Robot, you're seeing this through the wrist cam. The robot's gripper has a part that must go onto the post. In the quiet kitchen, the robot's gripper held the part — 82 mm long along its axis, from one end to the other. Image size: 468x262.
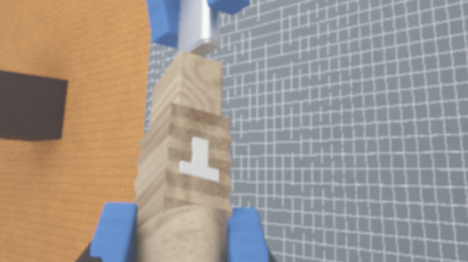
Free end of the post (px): (197, 53)
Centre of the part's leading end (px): (186, 75)
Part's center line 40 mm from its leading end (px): (178, 225)
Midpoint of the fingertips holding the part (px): (180, 228)
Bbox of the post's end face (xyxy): [180, 42, 215, 63]
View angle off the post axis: 54 deg
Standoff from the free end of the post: 5.0 mm
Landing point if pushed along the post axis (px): (187, 60)
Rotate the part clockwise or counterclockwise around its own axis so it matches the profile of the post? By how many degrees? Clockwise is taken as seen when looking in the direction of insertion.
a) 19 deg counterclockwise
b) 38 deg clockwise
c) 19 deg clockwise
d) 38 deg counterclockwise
c
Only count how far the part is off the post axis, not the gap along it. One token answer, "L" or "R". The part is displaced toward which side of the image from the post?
L
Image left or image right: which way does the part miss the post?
Image left
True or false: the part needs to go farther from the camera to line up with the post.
False
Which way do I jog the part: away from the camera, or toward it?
toward
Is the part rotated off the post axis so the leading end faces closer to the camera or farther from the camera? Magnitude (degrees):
0 deg
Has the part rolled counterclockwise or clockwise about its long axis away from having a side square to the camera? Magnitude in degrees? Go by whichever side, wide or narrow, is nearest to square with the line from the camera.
Clockwise, 22 deg
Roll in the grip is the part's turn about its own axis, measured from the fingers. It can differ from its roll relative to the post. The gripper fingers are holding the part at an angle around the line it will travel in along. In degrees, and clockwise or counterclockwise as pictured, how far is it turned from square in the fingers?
22 degrees, clockwise
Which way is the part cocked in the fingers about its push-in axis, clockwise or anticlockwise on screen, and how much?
clockwise, 22°
